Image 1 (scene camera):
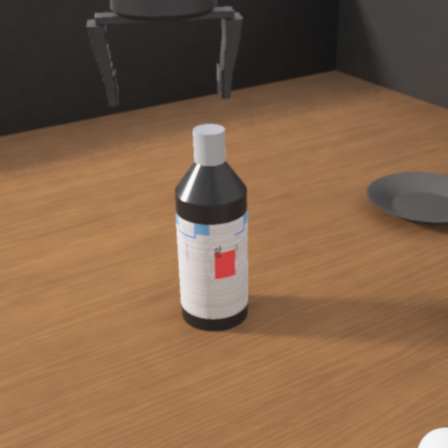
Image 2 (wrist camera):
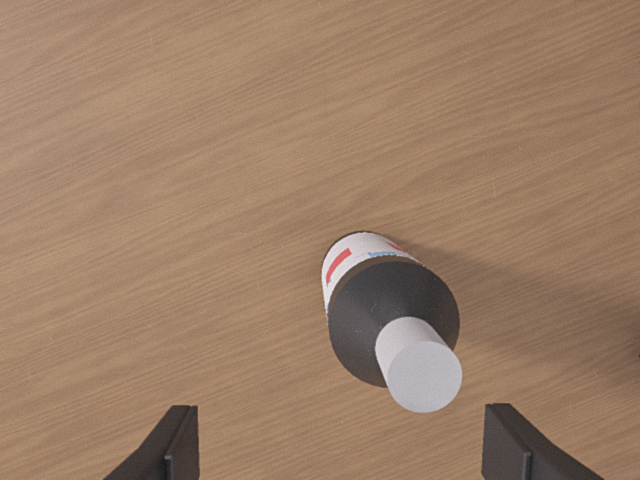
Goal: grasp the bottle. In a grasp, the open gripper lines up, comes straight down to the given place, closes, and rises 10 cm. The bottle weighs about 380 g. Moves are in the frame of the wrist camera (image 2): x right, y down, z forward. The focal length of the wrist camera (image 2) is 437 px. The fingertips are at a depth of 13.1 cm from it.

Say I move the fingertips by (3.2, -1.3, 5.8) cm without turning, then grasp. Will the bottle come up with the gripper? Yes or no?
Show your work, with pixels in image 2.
Open fingertips: (311, 347) and (507, 347)
Their height above the table: 16.7 cm
Way in: clear.
The fingers overlap it by 2.7 cm from their tips.
Width at the pads: 2.7 cm
Once gripped, the pads press on it head-on.
Weight: about 380 g
Center of mass: (377, 296), 0.2 cm horizontally from the middle of where it's gripped
The pads can hold that.
Answer: Yes
